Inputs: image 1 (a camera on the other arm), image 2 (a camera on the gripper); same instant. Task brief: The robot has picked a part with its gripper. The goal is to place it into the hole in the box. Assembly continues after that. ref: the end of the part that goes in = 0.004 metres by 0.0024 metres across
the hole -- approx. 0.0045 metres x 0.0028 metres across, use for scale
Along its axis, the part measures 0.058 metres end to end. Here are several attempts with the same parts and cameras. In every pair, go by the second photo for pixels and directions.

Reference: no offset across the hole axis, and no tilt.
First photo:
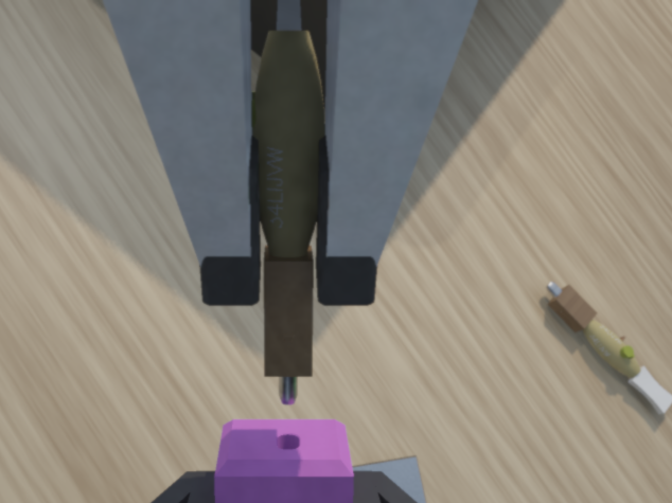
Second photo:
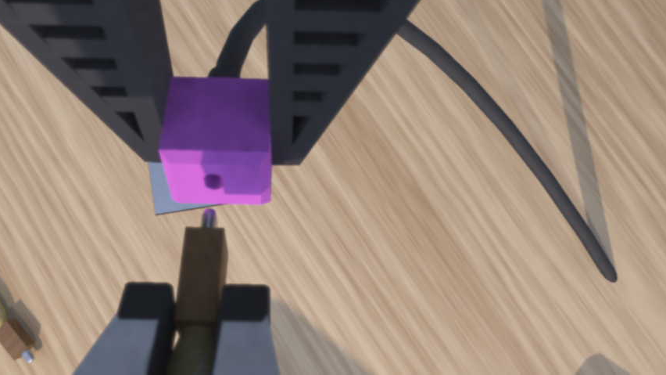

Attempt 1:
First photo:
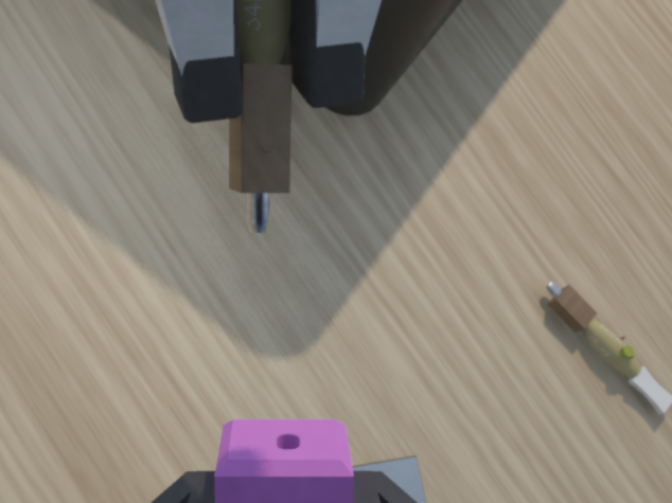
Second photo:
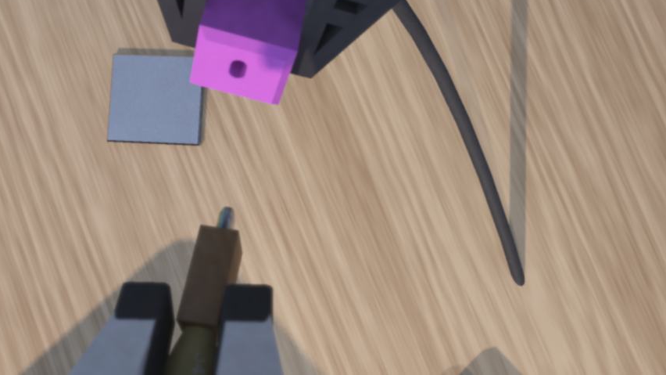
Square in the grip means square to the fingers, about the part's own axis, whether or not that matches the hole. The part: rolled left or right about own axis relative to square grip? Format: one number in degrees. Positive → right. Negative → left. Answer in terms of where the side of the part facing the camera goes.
-1
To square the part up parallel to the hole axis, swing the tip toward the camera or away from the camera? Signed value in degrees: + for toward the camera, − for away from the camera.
-5
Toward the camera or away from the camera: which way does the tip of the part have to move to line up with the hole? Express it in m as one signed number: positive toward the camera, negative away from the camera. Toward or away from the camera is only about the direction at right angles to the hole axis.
0.0022
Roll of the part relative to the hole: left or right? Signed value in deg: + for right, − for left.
-13
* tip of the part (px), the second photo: x=228, y=210

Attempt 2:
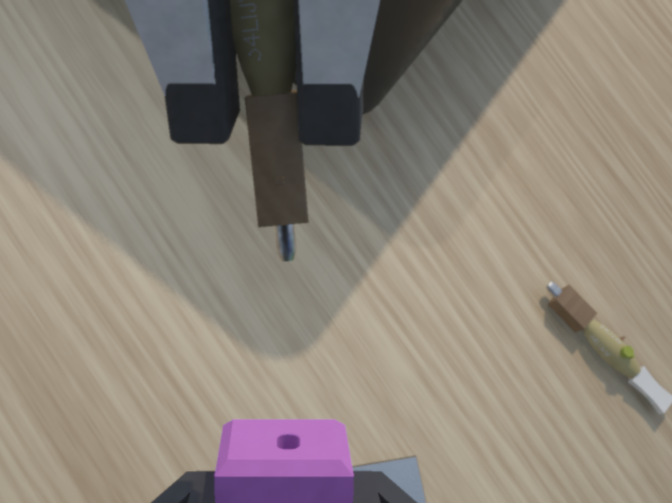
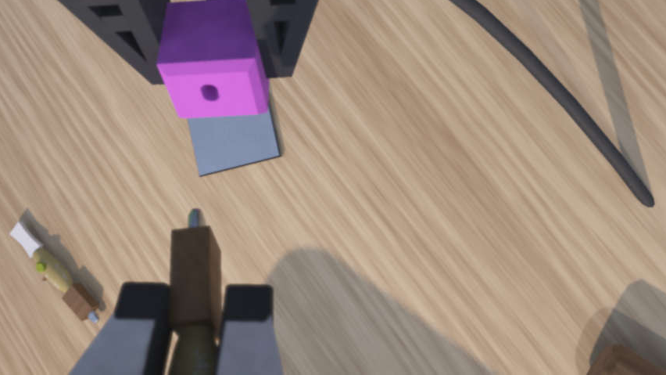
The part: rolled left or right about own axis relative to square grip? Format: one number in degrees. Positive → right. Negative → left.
-7
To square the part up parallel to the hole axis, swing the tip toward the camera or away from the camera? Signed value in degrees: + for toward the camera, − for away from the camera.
1
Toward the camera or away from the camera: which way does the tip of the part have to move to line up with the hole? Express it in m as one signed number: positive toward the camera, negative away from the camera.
-0.0002
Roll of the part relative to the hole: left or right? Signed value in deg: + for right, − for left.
0
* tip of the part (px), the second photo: x=197, y=212

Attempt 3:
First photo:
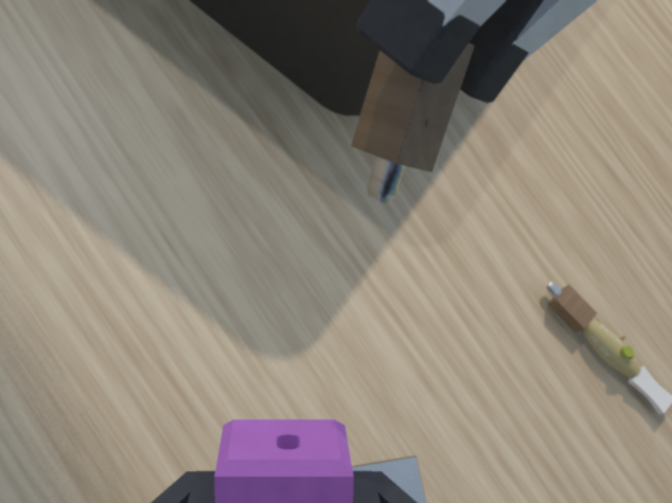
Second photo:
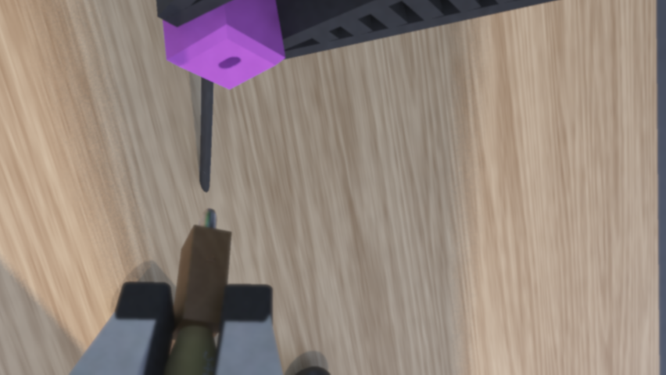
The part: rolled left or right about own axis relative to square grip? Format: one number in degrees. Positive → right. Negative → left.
20
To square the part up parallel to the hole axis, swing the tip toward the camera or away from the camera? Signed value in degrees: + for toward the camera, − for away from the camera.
12
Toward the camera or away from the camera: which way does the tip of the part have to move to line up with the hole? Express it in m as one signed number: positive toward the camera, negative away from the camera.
-0.0079
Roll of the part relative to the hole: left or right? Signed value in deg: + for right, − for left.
-32
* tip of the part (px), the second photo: x=208, y=213

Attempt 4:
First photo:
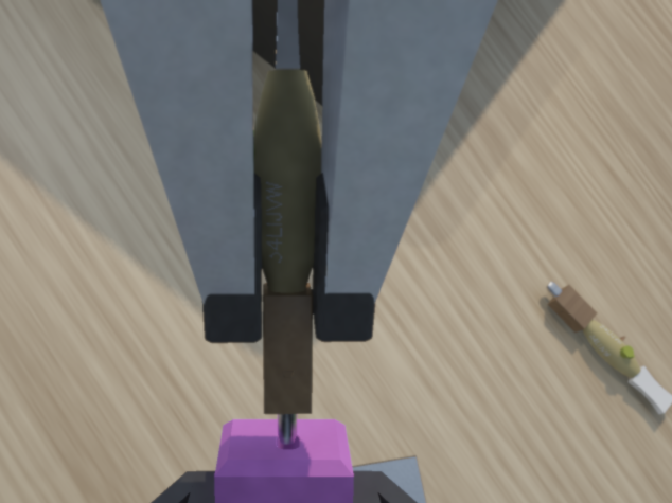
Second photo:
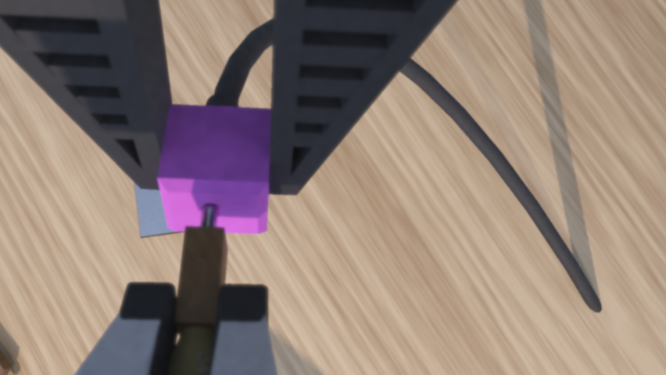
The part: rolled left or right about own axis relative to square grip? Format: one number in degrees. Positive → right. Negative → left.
1
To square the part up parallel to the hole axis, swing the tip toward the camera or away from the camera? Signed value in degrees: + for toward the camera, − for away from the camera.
-5
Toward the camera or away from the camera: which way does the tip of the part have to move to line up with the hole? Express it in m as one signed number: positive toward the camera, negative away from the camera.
-0.0029
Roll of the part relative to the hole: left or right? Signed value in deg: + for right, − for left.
-1
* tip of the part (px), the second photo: x=210, y=210
